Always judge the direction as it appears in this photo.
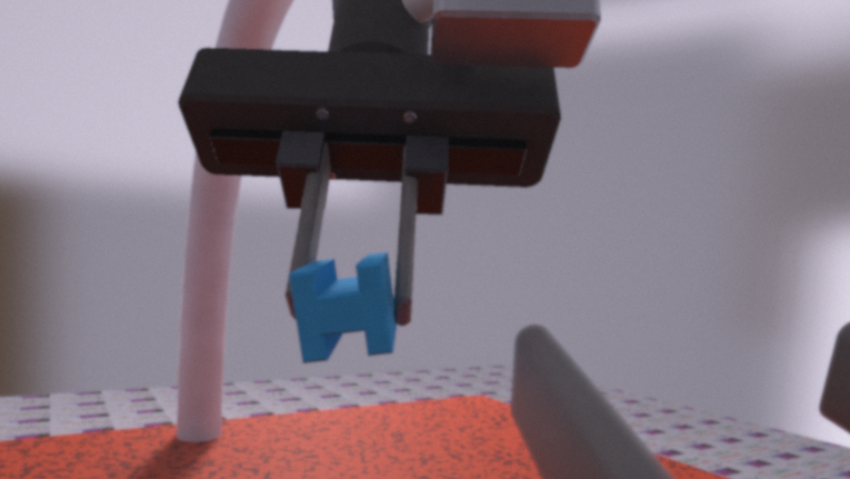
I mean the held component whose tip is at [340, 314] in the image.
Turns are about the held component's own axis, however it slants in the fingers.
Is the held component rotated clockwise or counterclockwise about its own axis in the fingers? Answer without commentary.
counterclockwise
